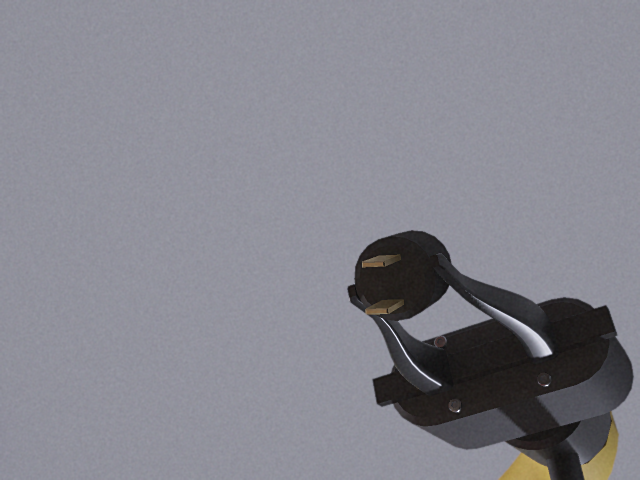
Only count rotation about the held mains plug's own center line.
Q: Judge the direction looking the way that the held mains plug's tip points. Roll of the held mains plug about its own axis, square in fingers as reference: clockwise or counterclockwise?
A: Counterclockwise
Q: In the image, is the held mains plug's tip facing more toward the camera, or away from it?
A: Toward
